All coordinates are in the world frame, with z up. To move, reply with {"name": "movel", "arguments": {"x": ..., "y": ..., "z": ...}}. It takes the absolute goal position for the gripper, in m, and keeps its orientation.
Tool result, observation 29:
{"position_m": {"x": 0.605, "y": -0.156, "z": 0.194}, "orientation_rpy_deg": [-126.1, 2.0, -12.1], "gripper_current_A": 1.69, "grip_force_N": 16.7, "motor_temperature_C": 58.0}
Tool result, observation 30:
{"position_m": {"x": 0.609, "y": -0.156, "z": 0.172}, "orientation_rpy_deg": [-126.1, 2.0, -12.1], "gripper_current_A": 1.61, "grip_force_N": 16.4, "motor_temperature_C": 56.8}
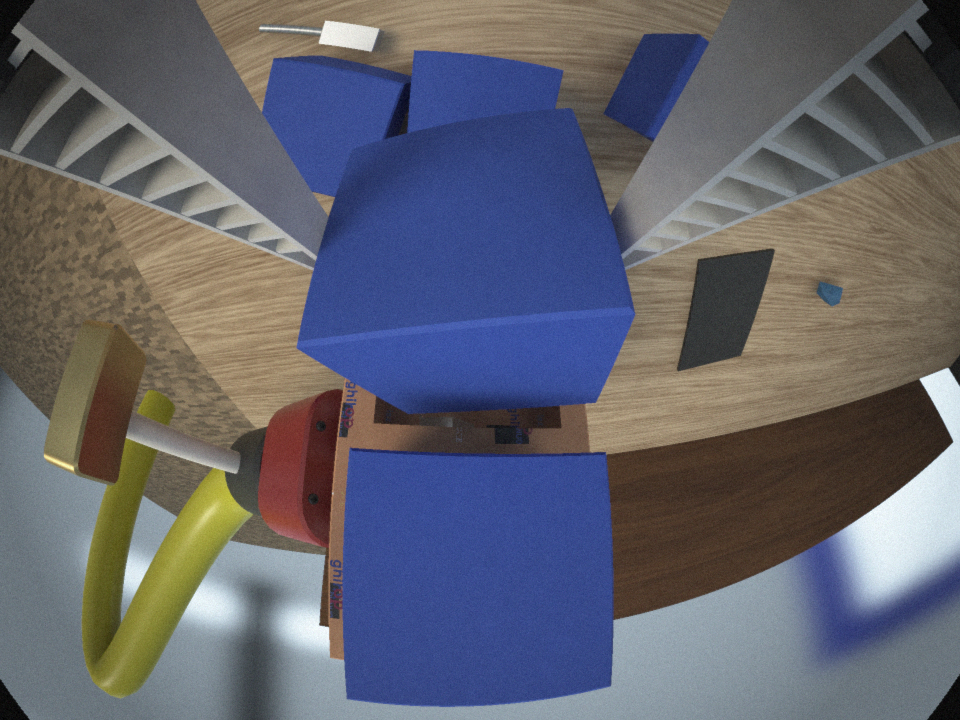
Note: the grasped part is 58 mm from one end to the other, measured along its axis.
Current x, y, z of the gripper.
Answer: {"x": 0.609, "y": -0.156, "z": 0.172}

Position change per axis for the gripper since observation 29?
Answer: {"x": 0.004, "y": 0.000, "z": -0.022}

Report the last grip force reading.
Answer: 16.4 N
